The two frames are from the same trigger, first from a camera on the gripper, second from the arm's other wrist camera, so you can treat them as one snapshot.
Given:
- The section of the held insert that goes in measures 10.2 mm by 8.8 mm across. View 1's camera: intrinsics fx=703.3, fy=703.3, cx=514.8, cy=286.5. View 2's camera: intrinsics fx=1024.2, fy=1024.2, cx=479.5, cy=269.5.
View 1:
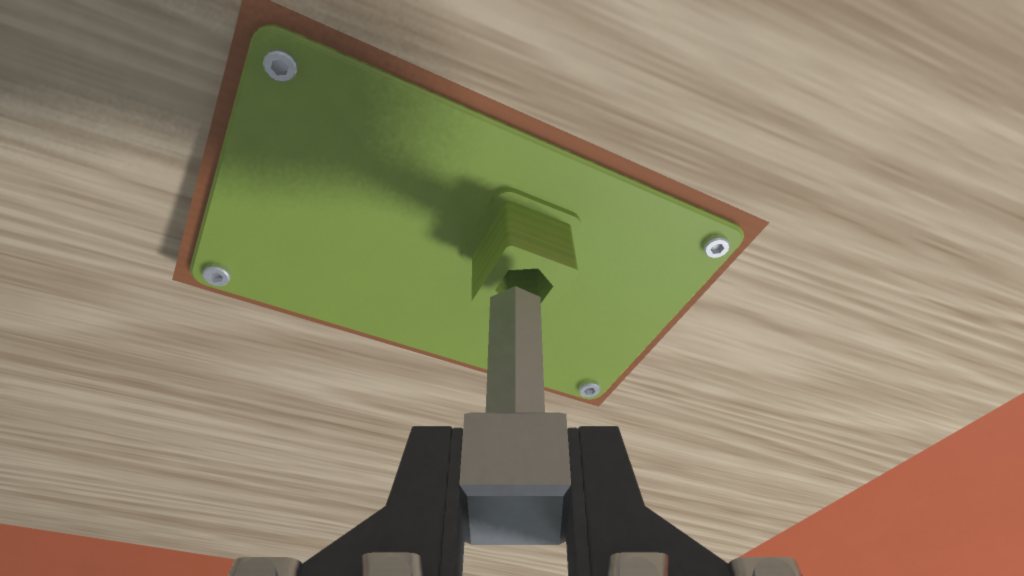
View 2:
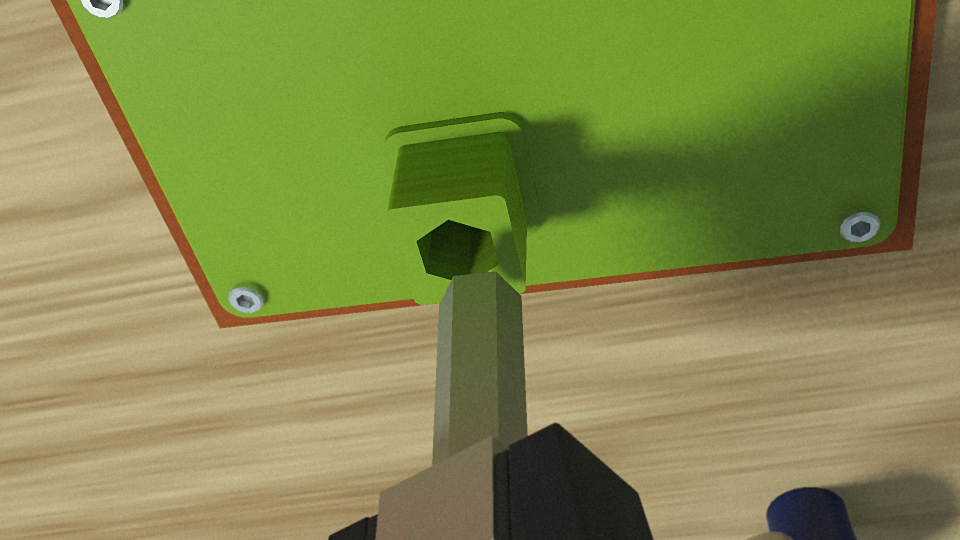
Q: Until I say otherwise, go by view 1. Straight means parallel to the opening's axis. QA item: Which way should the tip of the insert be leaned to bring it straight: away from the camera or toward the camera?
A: The tip should be leaned 2° toward the camera.

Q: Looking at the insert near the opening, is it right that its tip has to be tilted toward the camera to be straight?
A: Yes

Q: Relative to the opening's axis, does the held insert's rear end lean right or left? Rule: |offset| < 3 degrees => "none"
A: none

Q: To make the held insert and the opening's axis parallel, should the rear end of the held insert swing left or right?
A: Right

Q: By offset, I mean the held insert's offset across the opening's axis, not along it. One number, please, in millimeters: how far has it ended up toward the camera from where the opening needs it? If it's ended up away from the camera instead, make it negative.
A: +3 mm
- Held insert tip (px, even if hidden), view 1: [515, 305]
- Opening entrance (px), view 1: [524, 288]
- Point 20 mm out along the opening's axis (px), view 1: [530, 369]
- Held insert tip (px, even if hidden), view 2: [480, 297]
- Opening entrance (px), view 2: [457, 252]
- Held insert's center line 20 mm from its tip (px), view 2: [480, 423]
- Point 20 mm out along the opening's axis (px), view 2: [446, 368]
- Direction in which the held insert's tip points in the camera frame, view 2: [0.00, -0.66, 0.75]
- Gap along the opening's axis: 7 mm
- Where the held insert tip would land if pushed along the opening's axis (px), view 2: [482, 258]
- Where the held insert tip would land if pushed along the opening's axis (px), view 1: [513, 278]
